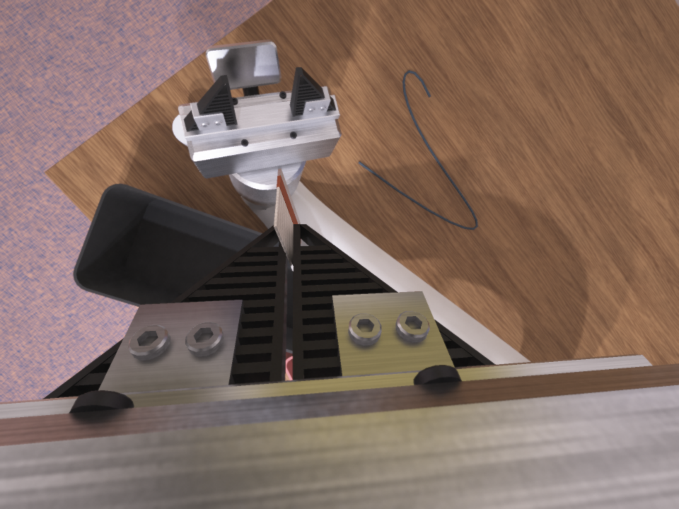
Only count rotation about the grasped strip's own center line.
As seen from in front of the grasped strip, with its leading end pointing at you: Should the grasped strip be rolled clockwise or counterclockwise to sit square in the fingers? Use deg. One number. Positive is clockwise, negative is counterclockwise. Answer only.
-14

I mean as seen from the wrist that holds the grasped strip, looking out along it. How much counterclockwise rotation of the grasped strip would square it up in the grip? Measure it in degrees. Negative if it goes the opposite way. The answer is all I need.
-14
